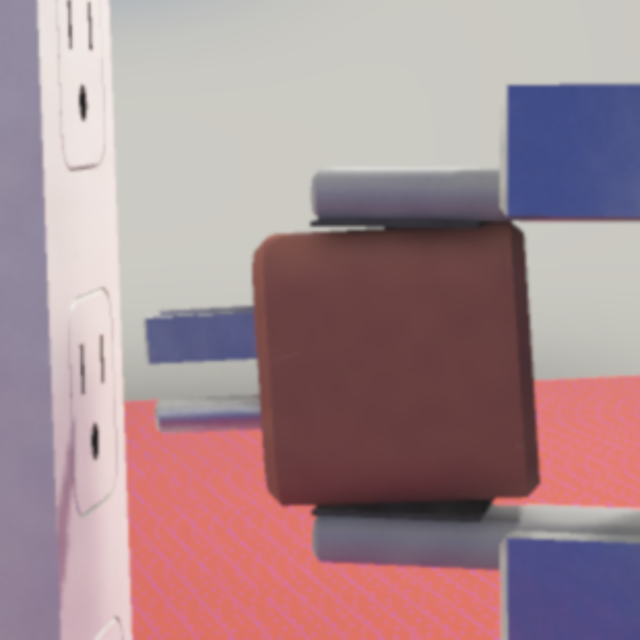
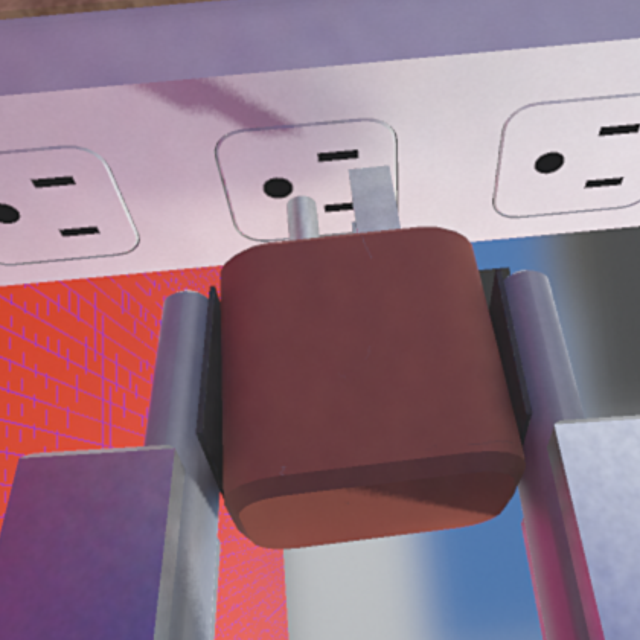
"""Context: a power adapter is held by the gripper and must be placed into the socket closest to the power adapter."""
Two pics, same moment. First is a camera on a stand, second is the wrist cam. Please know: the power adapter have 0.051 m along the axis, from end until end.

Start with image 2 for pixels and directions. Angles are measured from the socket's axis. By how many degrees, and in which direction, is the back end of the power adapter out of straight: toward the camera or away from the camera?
3°, away from the camera
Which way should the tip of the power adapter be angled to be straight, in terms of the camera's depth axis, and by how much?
Away from the camera, 3°
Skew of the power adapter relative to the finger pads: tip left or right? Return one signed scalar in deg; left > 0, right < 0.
+4
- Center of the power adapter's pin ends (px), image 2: (337, 199)
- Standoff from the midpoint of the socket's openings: 10.2 mm
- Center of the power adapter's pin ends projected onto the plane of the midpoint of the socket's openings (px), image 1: (82, 374)
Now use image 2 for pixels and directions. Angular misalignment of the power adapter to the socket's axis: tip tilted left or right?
Left
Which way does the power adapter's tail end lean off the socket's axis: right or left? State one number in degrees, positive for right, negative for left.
+2
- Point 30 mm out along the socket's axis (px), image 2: (320, 327)
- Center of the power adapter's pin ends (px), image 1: (154, 373)
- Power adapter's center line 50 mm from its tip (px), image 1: (524, 356)
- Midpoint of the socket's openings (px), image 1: (93, 400)
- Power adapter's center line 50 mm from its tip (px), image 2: (377, 504)
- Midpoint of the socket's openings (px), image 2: (311, 185)
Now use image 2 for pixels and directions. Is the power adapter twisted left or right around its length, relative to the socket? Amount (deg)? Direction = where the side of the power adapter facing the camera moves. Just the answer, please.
Right, 1°
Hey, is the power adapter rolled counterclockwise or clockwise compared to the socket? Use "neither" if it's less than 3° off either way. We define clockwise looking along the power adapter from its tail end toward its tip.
neither
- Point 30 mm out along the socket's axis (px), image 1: (305, 398)
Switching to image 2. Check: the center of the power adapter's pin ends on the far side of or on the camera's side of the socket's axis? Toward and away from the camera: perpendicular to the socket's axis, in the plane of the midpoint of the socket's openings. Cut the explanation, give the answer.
Camera's side
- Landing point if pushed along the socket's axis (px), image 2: (333, 155)
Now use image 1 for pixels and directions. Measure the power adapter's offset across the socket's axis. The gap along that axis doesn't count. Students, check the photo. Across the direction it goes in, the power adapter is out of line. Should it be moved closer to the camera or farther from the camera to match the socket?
Farther
